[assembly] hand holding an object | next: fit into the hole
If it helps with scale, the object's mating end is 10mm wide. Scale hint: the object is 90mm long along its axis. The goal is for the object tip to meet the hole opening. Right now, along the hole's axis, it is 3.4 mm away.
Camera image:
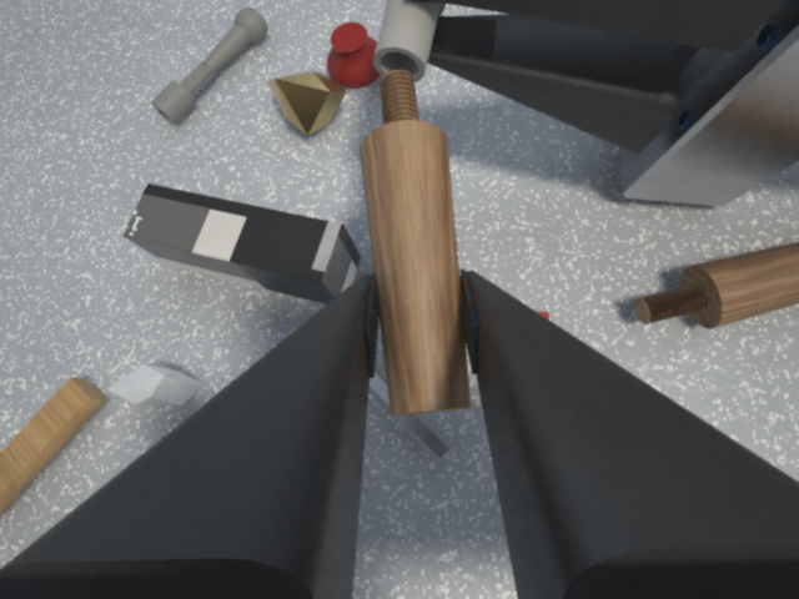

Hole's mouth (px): x=399, y=66
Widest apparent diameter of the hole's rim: 38 px
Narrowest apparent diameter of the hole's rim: 24 px
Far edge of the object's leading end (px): x=394, y=93
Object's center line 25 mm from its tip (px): x=405, y=161
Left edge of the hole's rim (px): x=380, y=61
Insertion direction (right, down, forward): [0.21, -0.96, 0.18]
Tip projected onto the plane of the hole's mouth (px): x=399, y=70
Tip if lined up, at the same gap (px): x=396, y=77
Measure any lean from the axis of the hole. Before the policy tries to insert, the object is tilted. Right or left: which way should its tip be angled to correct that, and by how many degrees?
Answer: Right, 16 degrees
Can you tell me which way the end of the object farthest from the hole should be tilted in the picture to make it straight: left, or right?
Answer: Left
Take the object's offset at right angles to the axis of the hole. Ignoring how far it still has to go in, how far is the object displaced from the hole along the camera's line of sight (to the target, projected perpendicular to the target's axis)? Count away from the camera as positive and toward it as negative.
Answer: +1.8 mm
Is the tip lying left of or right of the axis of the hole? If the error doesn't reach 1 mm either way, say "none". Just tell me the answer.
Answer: none
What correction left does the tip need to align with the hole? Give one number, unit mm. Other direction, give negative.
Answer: 0.4
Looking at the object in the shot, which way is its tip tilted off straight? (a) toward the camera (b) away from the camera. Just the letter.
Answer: b
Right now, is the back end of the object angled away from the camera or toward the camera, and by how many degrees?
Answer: Toward the camera, 8 degrees
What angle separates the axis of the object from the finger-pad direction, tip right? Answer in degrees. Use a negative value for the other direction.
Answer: -3
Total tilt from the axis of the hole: 18°
